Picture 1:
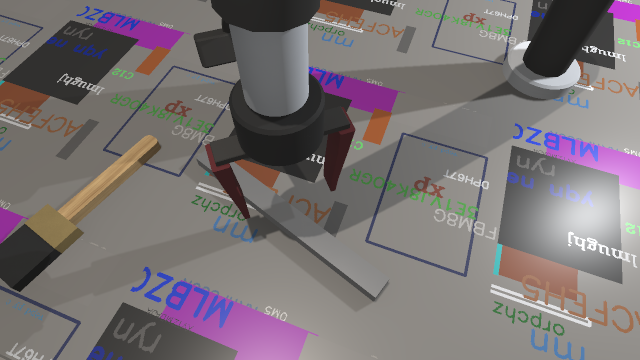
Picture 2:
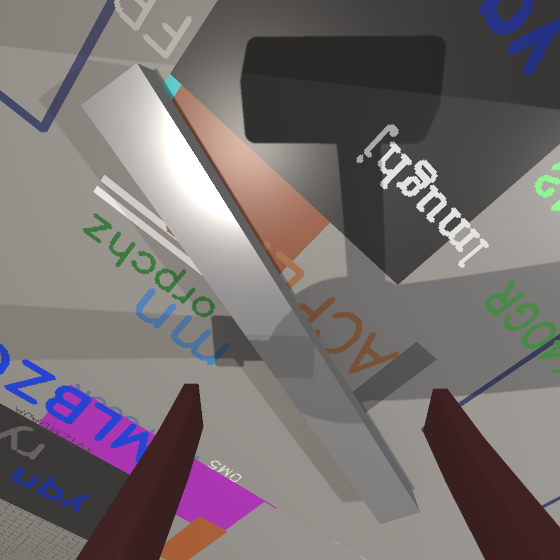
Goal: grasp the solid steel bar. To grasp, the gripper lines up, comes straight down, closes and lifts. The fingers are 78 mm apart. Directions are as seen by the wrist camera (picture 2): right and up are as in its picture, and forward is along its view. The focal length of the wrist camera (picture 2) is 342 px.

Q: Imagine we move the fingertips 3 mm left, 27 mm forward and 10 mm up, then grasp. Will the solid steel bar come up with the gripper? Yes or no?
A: No
